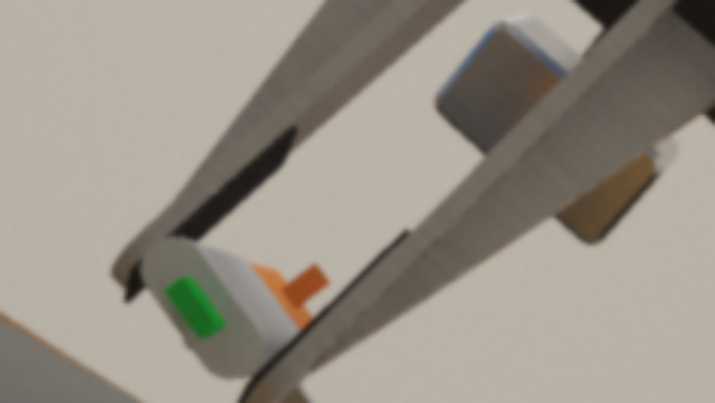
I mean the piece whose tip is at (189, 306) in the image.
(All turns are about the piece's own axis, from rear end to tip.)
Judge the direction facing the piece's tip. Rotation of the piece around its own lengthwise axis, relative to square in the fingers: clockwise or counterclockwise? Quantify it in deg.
9.9 deg clockwise
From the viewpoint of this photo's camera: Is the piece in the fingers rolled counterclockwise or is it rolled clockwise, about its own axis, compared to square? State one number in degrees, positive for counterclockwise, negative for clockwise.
-9.9
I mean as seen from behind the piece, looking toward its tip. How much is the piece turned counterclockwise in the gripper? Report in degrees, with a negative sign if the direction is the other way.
9.9
